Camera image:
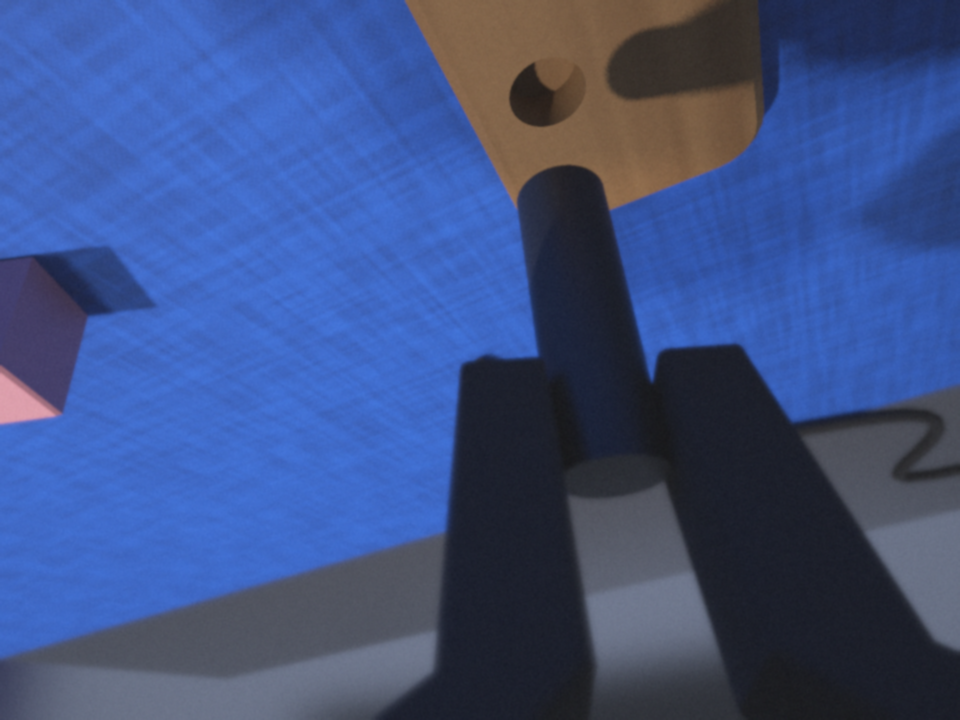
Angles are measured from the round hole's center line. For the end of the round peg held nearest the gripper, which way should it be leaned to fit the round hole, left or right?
right
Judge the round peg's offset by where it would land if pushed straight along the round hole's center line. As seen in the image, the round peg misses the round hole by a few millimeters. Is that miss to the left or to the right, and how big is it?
To the left, 2 mm
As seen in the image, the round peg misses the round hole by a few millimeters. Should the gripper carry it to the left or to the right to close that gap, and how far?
To the right, 2 mm
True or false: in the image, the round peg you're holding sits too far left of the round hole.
True
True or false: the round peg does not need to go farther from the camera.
False
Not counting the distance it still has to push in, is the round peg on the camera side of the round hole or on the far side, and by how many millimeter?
On the camera side, 2 mm.
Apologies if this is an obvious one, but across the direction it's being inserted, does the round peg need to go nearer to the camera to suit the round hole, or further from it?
further
